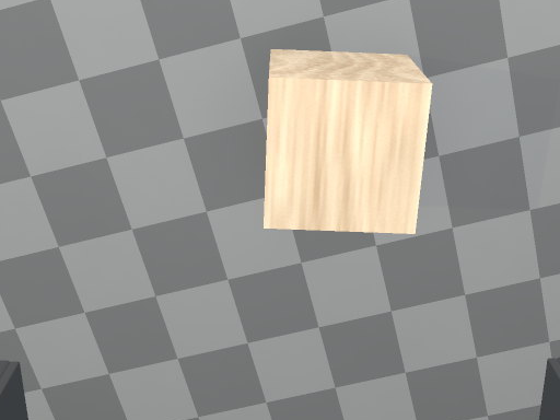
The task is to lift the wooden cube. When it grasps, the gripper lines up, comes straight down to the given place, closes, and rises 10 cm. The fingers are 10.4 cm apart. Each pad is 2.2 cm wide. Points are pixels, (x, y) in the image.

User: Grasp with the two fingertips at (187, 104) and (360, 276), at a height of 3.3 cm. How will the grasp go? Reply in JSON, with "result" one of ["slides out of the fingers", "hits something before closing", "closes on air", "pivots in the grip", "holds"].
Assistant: {"result": "slides out of the fingers"}
